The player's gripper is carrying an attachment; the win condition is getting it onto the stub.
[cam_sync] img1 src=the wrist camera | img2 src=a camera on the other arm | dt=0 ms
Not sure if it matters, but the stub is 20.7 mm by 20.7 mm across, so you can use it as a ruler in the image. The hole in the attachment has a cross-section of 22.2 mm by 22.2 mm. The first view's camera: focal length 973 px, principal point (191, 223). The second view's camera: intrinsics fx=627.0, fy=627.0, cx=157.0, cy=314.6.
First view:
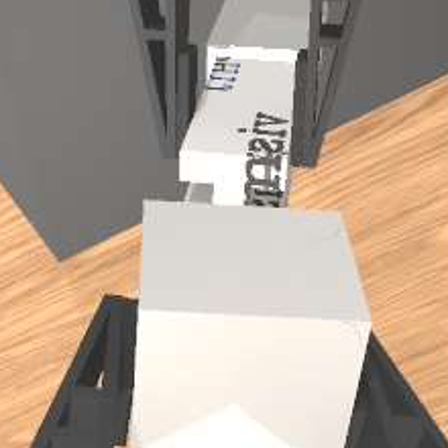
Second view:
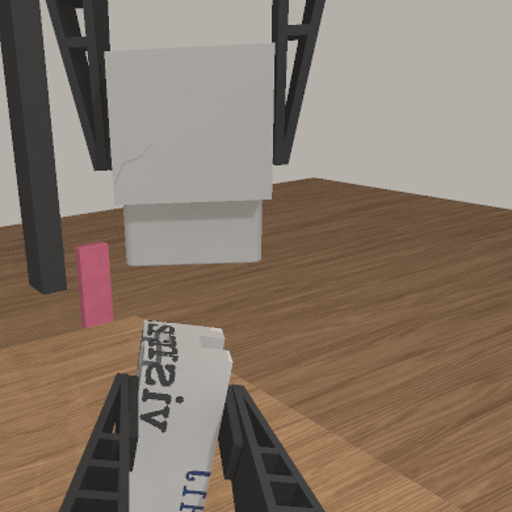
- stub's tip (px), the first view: (231, 201)
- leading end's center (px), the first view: (224, 274)
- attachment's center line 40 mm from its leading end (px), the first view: (236, 433)
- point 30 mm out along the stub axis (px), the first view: (209, 287)
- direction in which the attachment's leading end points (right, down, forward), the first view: [-0.02, -0.53, 0.85]
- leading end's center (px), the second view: (192, 248)
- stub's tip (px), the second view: (185, 339)
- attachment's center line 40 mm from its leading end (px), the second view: (188, 66)
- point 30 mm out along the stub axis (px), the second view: (205, 220)
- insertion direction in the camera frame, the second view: [-0.14, 0.93, 0.35]
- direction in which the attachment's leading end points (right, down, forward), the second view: [0.04, 0.94, 0.34]
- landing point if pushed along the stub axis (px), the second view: (178, 335)
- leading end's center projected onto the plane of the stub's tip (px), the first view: (239, 211)
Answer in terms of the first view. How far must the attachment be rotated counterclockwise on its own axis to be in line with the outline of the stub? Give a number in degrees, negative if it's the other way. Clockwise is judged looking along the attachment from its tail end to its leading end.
4
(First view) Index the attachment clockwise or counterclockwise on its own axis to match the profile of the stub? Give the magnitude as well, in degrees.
counterclockwise, 4°
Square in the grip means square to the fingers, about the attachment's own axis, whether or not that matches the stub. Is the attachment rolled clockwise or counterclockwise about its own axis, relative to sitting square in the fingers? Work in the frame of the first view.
counterclockwise
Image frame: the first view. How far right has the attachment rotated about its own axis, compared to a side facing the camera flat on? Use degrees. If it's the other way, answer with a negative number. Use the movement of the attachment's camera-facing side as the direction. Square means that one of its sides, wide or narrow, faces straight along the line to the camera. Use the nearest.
9
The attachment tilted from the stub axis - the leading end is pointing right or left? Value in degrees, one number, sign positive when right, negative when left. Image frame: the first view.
-10
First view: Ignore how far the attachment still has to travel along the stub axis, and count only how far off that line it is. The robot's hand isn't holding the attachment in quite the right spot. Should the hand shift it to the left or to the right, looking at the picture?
It should shift it to the left.
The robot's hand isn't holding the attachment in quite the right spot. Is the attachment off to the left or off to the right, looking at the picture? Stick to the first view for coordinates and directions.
It's off to the right.
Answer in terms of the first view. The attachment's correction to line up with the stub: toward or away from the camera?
Toward
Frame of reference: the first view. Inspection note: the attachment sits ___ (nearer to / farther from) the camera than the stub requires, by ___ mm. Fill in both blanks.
Farther from, 1.8 mm
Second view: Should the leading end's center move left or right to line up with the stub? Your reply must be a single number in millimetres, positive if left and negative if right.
-1.9
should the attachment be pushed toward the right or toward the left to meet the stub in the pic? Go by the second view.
toward the right
